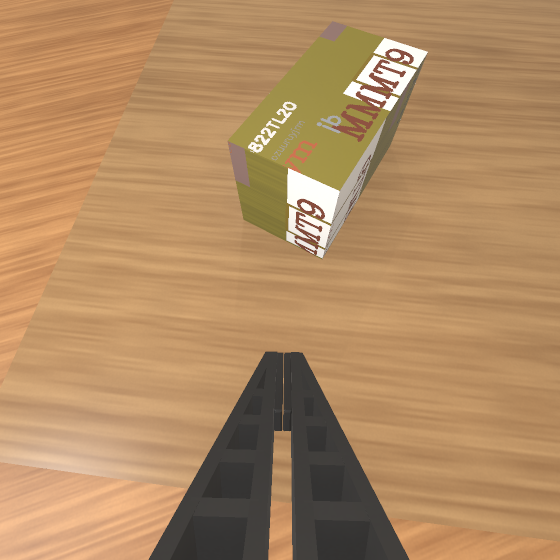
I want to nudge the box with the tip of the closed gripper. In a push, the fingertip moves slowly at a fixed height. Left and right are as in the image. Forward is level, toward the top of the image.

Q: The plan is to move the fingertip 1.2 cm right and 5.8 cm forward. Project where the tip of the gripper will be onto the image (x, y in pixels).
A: [311, 222]

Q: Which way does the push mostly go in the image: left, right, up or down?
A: up

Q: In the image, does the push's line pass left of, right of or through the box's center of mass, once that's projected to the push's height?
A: Through it

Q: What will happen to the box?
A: It slides along with almost no turn.

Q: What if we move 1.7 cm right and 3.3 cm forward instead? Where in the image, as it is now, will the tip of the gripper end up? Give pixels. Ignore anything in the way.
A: [326, 275]

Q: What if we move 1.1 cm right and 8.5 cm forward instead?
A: [306, 172]

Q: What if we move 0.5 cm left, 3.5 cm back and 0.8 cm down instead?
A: [270, 470]
